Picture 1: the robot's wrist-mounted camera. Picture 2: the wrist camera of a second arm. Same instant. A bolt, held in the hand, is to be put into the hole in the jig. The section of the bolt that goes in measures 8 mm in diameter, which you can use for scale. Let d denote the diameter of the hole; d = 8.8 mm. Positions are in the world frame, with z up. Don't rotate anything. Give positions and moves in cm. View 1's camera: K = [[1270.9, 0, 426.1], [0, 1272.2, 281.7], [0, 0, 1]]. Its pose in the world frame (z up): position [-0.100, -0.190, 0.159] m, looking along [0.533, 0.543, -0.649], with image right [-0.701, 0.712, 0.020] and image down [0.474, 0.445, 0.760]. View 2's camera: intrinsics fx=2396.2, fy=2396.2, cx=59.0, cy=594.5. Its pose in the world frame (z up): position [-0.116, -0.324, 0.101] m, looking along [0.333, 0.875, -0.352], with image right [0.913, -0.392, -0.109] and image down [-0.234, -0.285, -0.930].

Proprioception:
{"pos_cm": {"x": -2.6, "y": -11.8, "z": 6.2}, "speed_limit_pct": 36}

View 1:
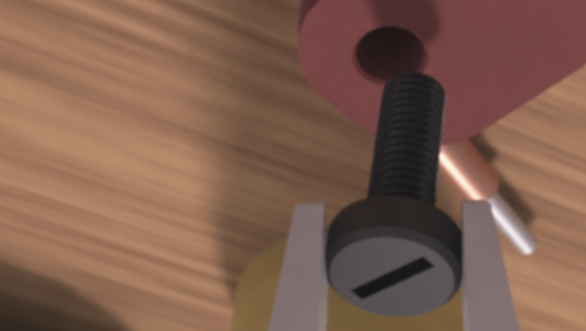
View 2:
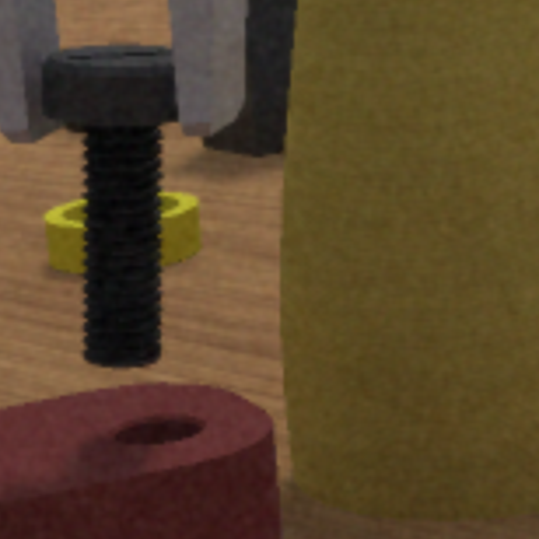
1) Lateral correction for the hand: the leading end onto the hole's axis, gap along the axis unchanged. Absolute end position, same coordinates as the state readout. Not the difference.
{"x": -2.4, "y": -12.0, "z": 6.2}
